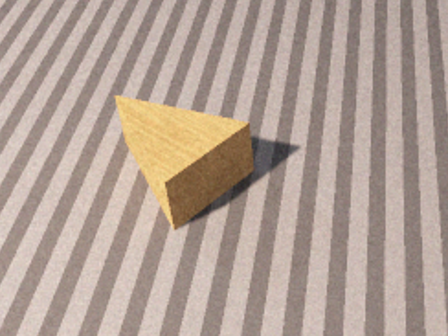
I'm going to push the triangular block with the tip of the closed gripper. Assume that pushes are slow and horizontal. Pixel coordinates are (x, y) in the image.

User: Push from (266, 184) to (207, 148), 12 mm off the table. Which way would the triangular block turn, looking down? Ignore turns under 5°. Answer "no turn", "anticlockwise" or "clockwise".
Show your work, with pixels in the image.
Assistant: In the image, it goes mostly left.
The center of mass is at (179, 155). Projected to the push's height, it's at (181, 164).
The push's line passes above the center of mass.
Pushing left, above the center of mass, turns it counterclockwise.
Answer: anticlockwise
